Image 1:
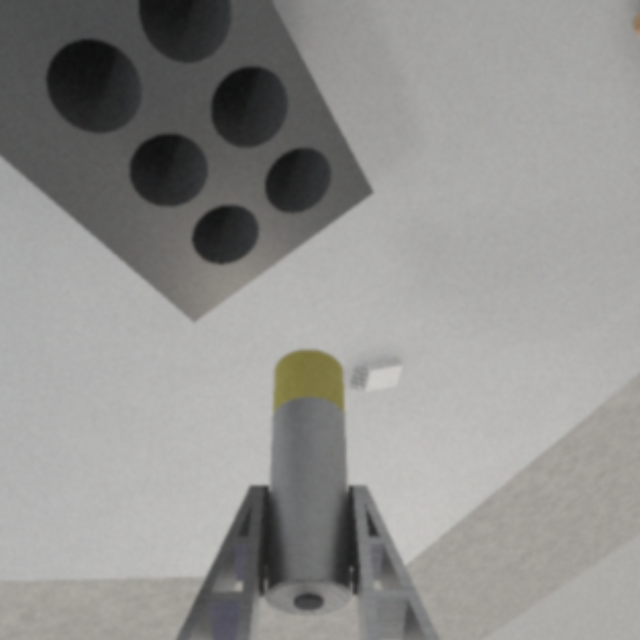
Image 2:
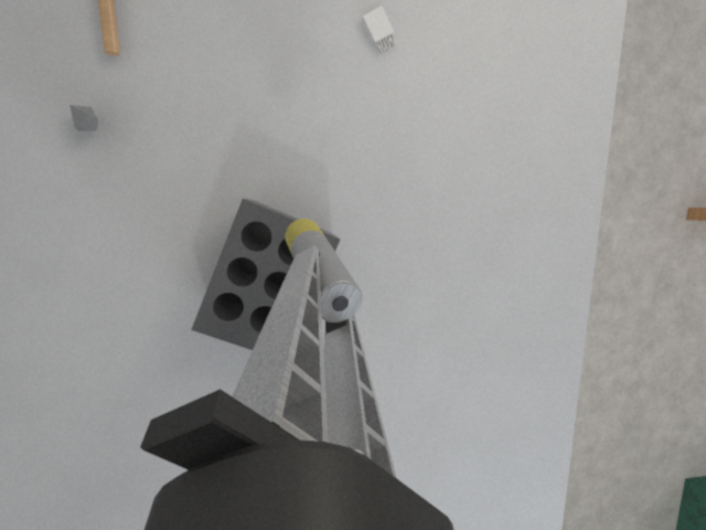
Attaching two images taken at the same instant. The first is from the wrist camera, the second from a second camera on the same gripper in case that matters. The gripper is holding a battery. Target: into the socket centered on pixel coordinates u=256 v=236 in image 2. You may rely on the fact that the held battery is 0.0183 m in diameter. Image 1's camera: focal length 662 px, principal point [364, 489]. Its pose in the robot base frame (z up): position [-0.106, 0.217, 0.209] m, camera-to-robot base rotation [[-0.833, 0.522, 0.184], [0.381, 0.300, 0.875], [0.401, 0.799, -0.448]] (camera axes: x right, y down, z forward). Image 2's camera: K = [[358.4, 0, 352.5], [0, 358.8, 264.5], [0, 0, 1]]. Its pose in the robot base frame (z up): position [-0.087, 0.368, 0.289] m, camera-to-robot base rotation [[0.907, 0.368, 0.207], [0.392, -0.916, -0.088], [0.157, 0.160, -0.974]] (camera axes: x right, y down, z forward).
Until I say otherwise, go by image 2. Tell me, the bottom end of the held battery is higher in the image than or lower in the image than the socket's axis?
higher

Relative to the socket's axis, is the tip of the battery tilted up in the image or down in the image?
up

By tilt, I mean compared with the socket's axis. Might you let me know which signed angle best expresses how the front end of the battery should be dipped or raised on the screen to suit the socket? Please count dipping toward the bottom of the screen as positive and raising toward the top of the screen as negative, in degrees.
+18°

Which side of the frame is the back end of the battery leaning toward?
Right

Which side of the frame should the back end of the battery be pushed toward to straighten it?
Left
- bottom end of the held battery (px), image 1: [309, 373]
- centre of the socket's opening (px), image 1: [298, 181]
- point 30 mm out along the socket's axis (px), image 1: [341, 253]
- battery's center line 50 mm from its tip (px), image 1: [308, 537]
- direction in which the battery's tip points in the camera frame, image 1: [-0.05, -0.83, 0.55]
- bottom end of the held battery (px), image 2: [302, 234]
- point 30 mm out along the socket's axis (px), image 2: [250, 241]
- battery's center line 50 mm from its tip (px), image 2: [328, 282]
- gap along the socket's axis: 43.4 mm
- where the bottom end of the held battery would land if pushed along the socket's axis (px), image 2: [301, 229]
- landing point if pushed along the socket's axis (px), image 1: [255, 267]

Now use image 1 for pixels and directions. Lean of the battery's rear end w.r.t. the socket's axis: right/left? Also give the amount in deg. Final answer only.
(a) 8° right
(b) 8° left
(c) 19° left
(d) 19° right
c

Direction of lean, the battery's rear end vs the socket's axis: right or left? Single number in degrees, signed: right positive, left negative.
-19
